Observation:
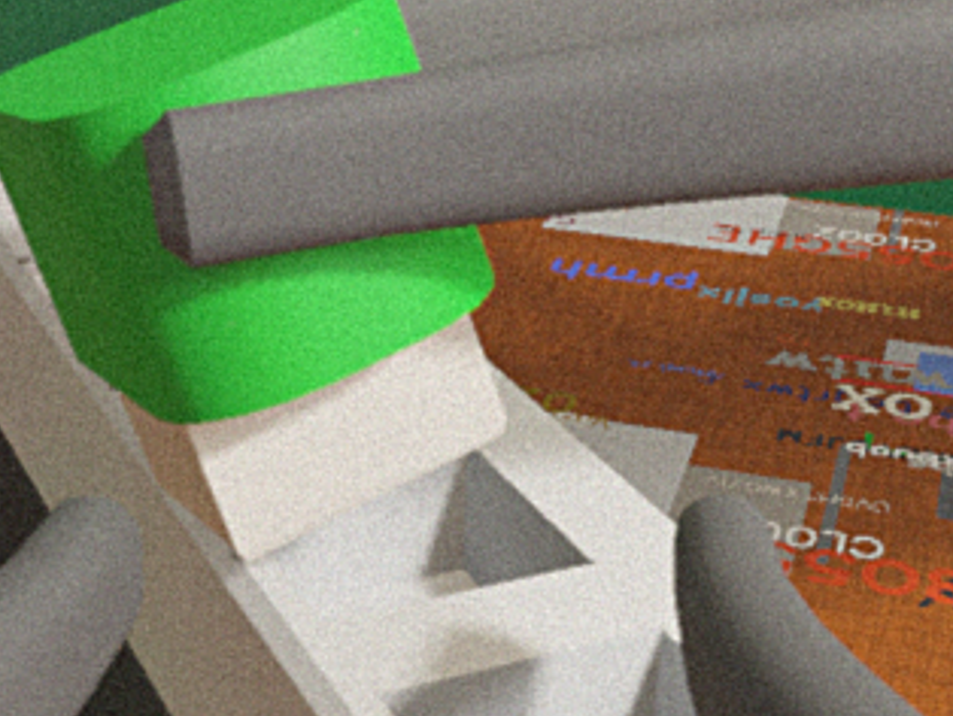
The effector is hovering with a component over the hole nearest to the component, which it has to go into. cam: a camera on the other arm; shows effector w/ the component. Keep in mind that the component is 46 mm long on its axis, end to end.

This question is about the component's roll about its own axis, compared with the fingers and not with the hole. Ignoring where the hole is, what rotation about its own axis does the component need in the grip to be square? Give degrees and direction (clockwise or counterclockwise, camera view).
10° clockwise

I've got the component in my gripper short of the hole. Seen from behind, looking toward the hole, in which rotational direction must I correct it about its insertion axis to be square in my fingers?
Clockwise

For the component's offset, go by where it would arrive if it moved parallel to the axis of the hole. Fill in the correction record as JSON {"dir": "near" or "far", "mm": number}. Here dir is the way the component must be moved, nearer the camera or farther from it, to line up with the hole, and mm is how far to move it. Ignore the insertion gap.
{"dir": "far", "mm": 4}

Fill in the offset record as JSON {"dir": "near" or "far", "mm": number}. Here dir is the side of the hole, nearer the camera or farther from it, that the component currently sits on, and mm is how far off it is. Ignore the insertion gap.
{"dir": "near", "mm": 4}

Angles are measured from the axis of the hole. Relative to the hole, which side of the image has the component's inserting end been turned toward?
Right

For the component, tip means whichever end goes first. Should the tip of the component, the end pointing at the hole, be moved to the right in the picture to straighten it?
No

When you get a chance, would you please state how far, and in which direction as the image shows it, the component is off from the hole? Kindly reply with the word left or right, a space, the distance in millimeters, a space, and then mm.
left 8 mm

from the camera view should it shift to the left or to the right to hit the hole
to the right

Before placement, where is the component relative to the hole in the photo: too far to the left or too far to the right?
It's too far to the left.

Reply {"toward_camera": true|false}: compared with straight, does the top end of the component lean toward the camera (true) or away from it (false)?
{"toward_camera": false}

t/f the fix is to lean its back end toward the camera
true
